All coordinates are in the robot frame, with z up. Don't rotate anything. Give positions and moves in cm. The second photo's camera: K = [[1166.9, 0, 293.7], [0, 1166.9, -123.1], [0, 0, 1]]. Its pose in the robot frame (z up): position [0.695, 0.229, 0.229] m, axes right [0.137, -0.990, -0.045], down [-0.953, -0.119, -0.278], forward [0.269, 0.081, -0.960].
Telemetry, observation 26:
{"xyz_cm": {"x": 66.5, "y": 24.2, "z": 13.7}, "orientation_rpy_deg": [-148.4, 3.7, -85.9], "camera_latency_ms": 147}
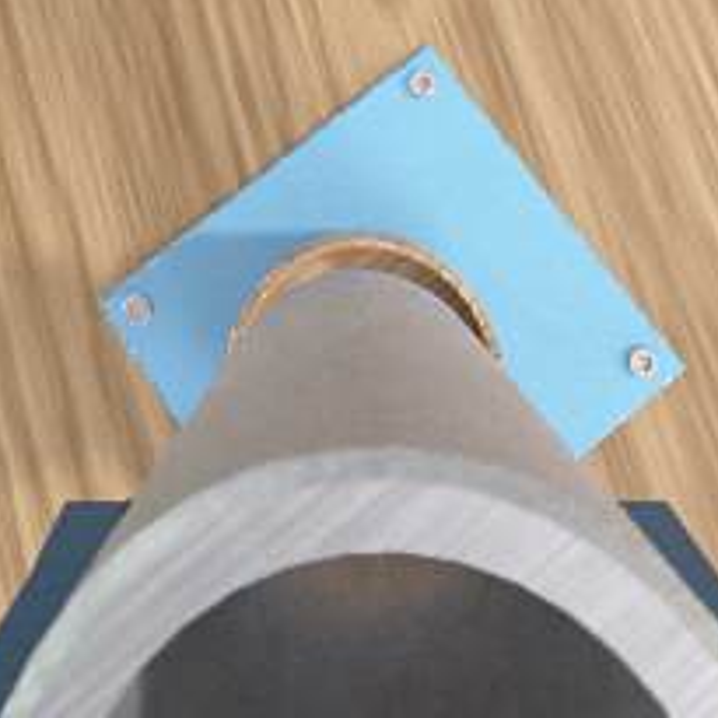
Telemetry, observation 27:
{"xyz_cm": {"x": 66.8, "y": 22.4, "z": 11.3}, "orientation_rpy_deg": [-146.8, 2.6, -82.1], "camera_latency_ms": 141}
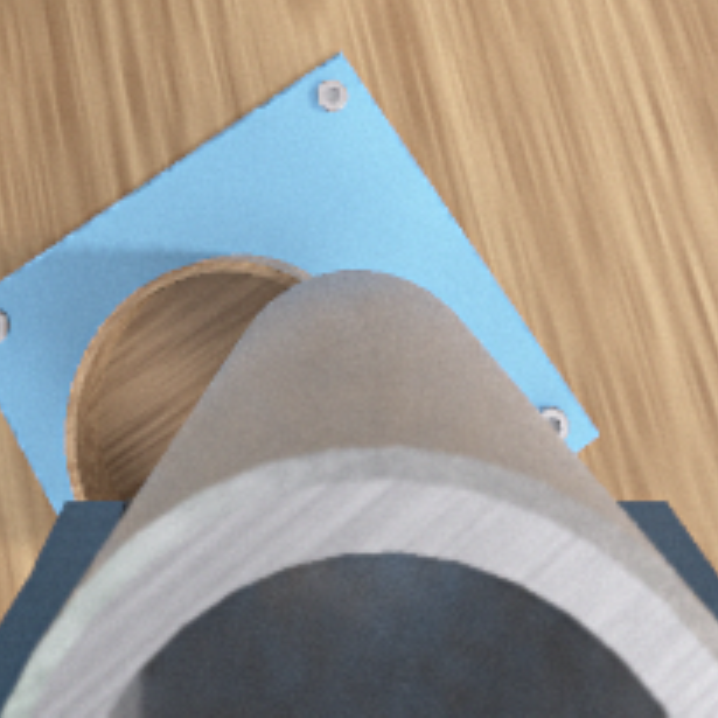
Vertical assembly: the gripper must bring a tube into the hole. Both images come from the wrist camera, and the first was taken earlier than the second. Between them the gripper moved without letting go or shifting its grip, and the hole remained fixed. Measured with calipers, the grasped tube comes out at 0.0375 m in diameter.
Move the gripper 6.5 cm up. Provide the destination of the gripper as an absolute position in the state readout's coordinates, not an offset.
{"x": 66.8, "y": 22.4, "z": 17.8}
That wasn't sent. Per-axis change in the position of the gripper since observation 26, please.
{"x": 0.3, "y": -1.8, "z": -2.4}
